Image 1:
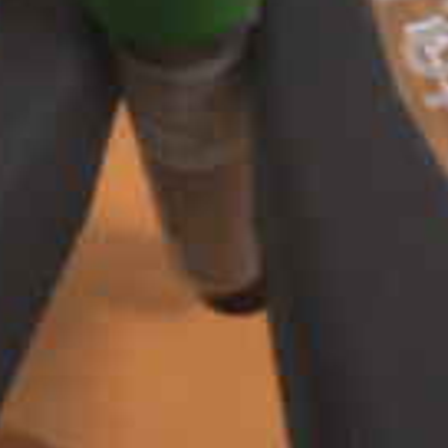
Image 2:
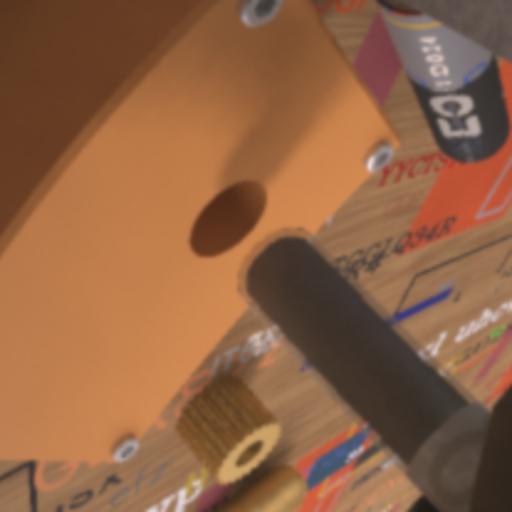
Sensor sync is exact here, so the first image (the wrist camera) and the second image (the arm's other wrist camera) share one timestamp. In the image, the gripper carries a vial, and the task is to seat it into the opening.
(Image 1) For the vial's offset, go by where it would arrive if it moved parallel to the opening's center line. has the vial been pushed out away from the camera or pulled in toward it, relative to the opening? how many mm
pulled in toward the camera, 2.9 mm
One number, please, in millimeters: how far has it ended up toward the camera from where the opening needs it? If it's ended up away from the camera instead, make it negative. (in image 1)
+2.9 mm
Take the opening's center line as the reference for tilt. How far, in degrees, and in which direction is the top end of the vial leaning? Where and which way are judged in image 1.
2° to the left
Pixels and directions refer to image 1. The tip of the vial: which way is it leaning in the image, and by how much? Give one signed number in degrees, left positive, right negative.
-2°
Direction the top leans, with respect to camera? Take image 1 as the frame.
Toward the camera.
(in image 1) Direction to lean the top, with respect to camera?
Away from the camera.
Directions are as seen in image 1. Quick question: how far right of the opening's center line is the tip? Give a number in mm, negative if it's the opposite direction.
-2.6
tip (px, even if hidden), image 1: (217, 251)
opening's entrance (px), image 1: (238, 269)
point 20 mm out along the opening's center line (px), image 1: (234, 203)
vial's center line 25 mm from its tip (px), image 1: (203, 162)
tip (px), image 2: (271, 260)
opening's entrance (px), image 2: (229, 219)
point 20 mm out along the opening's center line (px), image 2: (309, 306)
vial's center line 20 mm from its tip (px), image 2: (361, 356)
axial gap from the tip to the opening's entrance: 12.5 mm
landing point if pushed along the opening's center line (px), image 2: (222, 207)
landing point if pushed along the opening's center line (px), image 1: (221, 289)
